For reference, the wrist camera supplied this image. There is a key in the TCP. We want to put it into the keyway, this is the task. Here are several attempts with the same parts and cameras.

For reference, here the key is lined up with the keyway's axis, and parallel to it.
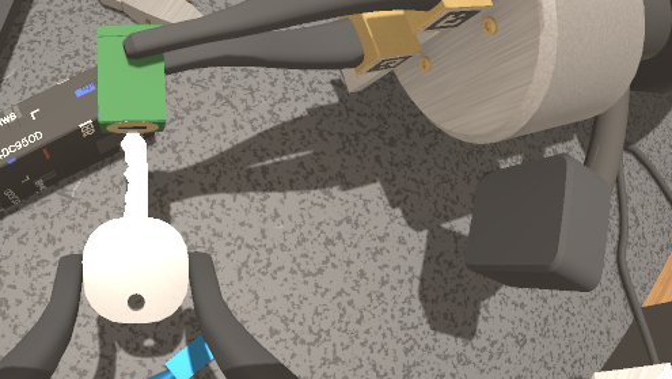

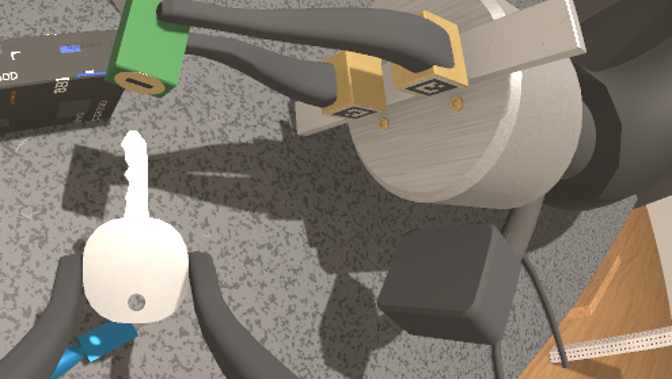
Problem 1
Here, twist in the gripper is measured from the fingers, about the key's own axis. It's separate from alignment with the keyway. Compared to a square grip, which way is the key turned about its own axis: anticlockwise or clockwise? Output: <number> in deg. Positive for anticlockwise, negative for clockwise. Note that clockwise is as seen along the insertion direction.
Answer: -3
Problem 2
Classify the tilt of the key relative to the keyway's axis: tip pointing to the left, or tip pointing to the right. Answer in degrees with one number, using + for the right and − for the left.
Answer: -14
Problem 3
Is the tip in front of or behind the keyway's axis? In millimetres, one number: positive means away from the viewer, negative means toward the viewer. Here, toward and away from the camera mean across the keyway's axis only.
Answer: 1.1
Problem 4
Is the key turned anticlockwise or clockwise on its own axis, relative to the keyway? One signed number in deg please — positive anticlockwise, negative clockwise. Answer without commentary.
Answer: 14
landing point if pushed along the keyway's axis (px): (143, 86)

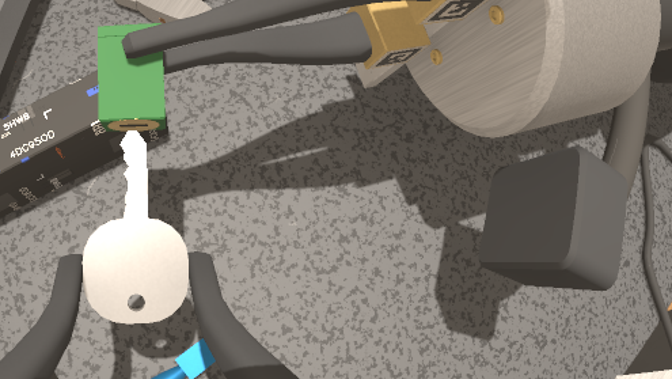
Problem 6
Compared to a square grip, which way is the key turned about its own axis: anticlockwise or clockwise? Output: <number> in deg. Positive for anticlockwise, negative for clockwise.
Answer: 0
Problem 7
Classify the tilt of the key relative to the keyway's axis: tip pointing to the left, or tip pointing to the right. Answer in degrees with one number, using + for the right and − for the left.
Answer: 0
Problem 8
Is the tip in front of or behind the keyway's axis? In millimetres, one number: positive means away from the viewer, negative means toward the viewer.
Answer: -2.7
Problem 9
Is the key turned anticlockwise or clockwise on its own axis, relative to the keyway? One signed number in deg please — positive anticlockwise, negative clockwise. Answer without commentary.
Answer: -4
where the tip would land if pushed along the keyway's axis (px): (132, 122)

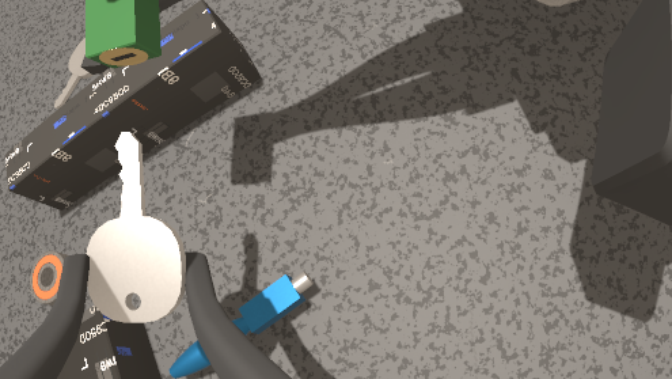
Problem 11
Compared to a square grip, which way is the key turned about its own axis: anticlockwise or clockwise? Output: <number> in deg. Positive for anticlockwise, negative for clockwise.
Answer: 26
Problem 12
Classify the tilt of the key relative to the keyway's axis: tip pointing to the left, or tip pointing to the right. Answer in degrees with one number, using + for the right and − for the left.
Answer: -2
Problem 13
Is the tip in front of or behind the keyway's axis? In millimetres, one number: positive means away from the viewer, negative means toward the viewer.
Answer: -2.1
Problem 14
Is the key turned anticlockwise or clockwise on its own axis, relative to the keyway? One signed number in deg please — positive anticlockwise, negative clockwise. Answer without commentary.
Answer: -9
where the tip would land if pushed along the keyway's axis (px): (125, 54)

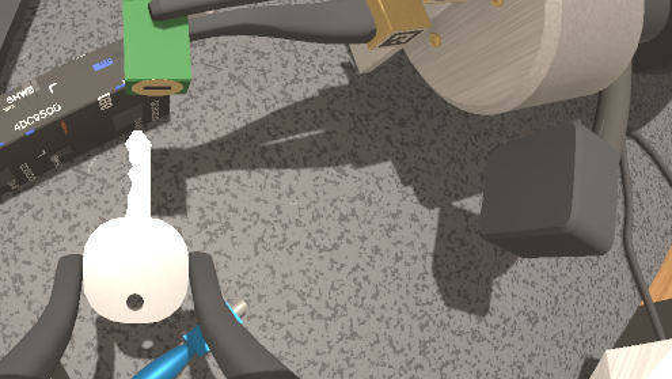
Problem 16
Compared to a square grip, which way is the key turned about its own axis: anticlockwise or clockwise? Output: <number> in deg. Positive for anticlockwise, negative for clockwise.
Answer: 0
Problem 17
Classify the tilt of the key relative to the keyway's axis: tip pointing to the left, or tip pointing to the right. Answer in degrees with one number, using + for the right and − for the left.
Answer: 2
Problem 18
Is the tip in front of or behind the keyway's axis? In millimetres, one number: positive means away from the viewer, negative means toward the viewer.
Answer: 0.2
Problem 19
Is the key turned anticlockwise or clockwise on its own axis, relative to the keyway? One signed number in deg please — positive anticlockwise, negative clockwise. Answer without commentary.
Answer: 0
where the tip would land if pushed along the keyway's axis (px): (136, 88)

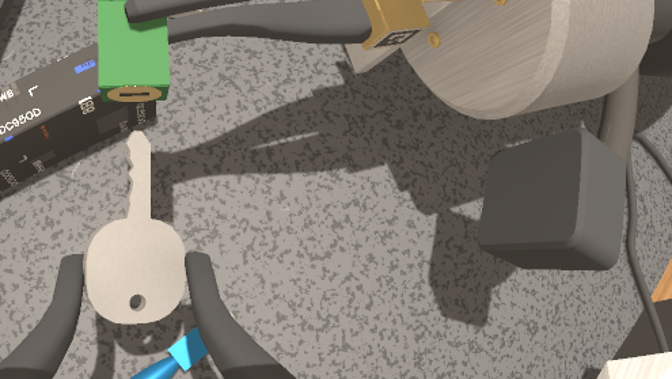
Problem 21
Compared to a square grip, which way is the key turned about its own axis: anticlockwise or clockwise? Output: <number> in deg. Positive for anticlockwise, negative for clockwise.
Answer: -20
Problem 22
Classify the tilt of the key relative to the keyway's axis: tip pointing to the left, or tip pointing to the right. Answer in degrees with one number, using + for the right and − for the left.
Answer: 2
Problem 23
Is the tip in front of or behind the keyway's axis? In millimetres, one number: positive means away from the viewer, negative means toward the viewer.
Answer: 5.2
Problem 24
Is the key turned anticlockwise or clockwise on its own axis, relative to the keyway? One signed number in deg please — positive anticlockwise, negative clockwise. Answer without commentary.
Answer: -20
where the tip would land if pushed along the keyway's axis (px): (135, 100)

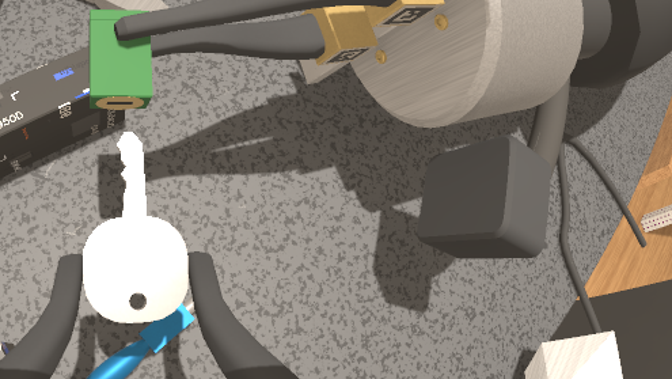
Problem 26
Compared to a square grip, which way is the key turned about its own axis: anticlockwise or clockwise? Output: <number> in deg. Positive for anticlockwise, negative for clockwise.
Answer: -6
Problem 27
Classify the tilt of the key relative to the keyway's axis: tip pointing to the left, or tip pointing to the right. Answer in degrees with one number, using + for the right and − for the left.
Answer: -2
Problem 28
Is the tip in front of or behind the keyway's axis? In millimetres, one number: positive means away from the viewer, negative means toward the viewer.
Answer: -7.1
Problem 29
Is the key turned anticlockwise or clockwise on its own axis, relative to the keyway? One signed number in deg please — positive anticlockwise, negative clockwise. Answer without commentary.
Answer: 1
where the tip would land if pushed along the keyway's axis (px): (127, 94)

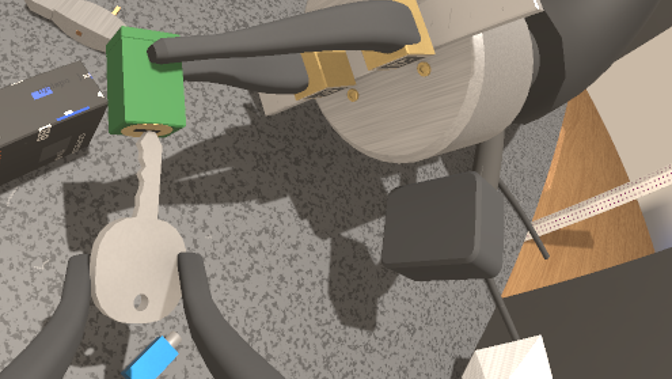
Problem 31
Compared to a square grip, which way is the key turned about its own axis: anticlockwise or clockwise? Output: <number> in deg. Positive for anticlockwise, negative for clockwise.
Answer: -31
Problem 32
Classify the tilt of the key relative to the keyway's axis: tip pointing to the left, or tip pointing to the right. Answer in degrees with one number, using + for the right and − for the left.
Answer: 6
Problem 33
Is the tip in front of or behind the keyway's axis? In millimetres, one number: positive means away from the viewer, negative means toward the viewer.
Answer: -1.4
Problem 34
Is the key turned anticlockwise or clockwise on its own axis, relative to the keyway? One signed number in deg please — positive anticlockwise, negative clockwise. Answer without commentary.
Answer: -9
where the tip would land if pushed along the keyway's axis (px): (149, 129)
